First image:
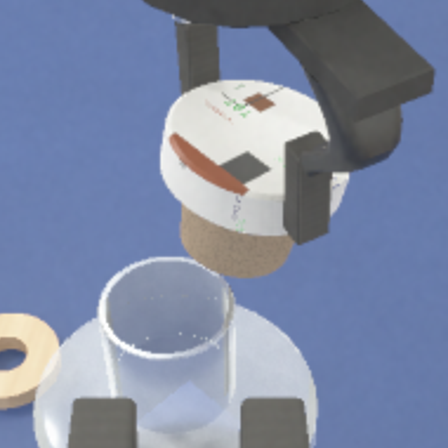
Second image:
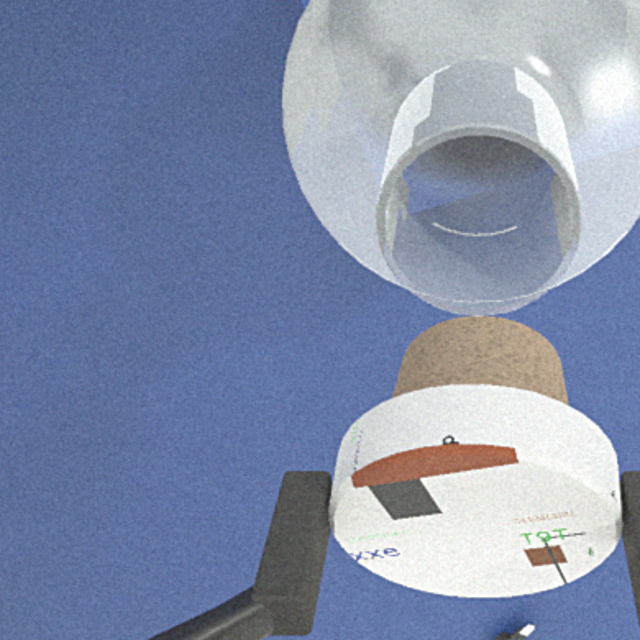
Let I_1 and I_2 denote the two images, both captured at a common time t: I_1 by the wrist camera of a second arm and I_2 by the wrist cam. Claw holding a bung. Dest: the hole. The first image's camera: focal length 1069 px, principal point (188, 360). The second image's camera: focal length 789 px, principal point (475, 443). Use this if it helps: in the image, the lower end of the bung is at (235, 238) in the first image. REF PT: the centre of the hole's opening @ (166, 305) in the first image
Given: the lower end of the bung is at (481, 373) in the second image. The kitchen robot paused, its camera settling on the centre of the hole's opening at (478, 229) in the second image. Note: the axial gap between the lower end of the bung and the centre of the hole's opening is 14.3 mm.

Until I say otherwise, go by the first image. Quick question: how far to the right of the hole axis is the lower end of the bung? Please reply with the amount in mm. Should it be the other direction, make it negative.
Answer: 18.9
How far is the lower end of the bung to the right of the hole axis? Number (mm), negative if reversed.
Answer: 18.9
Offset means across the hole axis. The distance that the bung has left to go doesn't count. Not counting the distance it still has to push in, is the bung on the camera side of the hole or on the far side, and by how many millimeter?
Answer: On the far side, 9.3 mm.
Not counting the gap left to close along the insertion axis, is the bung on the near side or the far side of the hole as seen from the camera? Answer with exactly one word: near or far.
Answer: far
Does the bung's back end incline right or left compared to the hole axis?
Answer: right
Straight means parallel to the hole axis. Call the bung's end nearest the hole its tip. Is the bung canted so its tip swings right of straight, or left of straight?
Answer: Left
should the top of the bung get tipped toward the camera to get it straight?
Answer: yes
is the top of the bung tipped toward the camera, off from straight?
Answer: no
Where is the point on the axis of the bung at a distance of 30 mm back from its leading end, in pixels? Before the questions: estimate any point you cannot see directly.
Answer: (258, 146)
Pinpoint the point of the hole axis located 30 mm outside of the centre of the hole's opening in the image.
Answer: (159, 224)
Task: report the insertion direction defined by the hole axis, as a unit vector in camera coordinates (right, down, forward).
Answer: [0.04, 0.62, 0.79]
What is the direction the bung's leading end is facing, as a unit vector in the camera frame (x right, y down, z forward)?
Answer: [-0.15, 0.65, 0.74]
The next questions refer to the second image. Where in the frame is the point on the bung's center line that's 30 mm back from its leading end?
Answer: (475, 515)
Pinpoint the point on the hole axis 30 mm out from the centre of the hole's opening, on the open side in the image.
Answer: (479, 323)
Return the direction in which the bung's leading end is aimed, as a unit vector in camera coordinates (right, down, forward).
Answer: [0.04, -0.80, 0.60]
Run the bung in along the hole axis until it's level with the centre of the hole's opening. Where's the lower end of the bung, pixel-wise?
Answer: (481, 329)
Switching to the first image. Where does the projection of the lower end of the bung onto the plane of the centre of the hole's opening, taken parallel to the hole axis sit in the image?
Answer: (235, 276)
